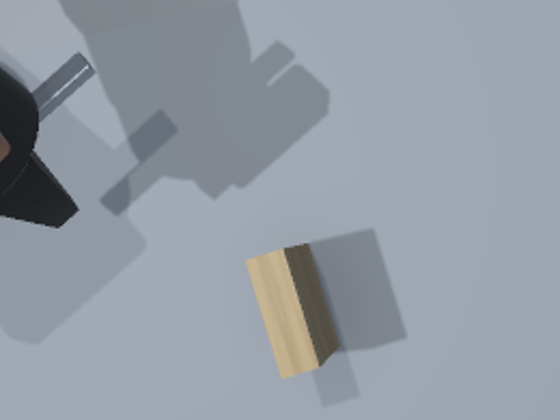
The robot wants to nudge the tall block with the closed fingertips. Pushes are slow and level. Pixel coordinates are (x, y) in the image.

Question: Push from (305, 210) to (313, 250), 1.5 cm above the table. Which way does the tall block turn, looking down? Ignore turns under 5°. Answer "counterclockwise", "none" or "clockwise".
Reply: none
